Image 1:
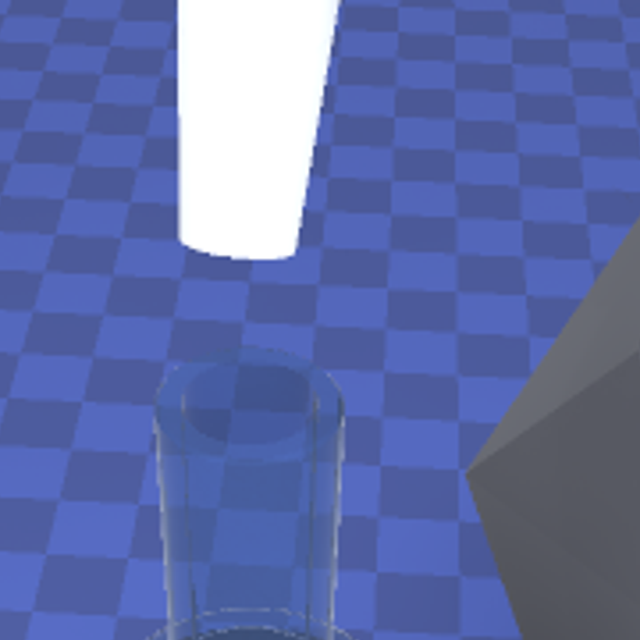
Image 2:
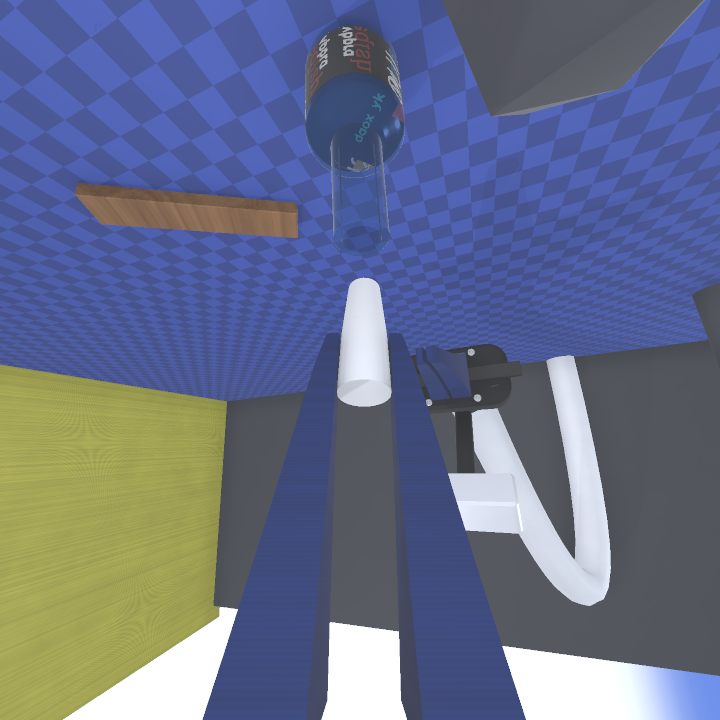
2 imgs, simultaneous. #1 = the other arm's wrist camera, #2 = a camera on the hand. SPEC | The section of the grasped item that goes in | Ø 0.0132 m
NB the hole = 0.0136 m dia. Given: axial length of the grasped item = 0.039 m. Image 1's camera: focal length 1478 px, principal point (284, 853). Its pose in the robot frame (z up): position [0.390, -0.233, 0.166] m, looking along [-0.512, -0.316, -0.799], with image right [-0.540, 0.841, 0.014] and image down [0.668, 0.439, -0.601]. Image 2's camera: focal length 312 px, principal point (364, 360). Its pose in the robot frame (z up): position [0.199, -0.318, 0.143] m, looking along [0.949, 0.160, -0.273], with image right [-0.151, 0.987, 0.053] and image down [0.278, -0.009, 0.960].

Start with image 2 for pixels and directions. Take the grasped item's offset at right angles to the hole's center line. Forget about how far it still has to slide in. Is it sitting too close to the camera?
No
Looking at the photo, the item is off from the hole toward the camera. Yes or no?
No
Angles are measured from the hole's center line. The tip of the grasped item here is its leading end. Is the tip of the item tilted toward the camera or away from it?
away
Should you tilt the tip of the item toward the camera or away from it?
toward
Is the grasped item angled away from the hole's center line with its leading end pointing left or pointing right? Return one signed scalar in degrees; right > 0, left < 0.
2
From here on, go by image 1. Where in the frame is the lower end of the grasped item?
(237, 244)
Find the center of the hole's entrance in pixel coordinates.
(249, 401)
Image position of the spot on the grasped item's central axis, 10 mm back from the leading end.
(247, 120)
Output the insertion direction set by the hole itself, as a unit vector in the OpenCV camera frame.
[-0.01, 0.60, 0.80]
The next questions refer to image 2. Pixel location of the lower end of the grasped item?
(364, 290)
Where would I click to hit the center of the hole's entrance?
(361, 240)
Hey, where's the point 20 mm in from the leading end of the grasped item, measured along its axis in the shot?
(364, 337)
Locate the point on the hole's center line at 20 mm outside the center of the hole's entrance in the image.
(364, 293)
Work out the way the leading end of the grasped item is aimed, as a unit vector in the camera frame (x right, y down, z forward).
[0.00, -0.81, 0.58]
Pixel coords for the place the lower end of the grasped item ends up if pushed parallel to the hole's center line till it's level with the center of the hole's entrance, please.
(361, 243)
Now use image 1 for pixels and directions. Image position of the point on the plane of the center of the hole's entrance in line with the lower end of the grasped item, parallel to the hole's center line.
(239, 412)
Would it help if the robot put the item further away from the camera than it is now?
Yes
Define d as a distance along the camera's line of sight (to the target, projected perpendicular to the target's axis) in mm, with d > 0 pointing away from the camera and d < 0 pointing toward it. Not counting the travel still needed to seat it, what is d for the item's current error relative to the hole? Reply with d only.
-1.7
